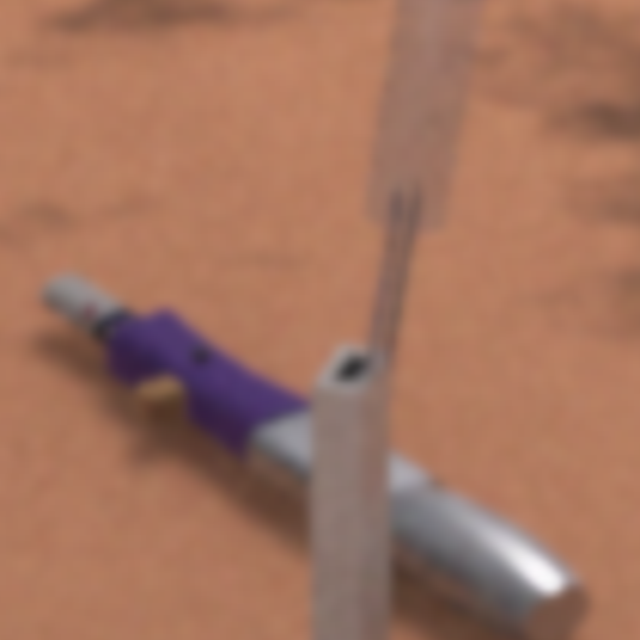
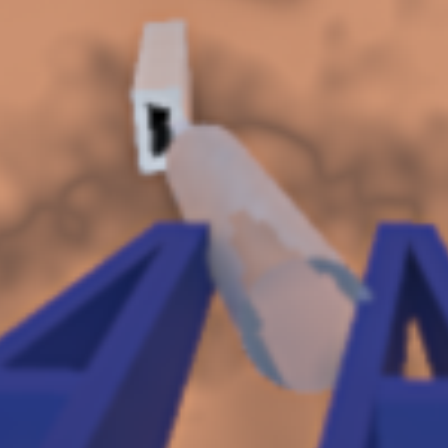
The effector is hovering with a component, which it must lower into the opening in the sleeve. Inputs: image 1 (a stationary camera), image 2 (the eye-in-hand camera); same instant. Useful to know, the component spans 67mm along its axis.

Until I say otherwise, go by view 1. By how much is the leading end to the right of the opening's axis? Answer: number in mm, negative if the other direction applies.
2.4
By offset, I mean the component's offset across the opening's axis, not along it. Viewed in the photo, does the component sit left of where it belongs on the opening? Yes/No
No
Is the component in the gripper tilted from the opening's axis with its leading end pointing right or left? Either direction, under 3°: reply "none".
left
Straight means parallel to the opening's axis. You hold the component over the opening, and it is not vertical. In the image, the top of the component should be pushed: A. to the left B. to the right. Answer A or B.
A
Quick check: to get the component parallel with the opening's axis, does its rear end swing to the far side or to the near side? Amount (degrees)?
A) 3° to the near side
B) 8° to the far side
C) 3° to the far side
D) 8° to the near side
A
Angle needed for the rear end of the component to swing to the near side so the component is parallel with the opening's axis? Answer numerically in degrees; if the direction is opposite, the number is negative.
3
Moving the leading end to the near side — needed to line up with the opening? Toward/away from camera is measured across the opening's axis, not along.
no
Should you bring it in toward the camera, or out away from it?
Out away from it
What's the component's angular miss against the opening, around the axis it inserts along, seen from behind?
26 degrees counterclockwise
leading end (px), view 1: (378, 367)
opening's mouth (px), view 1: (352, 368)
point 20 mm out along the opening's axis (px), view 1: (353, 173)
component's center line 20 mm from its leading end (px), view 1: (412, 170)
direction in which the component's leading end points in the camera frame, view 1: [-0.18, 0.96, 0.23]
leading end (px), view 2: (188, 138)
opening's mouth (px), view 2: (160, 130)
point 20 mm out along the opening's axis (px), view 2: (154, 190)
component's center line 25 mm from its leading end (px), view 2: (219, 187)
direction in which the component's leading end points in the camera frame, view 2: [-0.33, -0.17, 0.93]
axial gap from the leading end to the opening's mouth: 0.9 mm
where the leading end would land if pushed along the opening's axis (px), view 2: (188, 135)
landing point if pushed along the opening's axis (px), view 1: (378, 376)
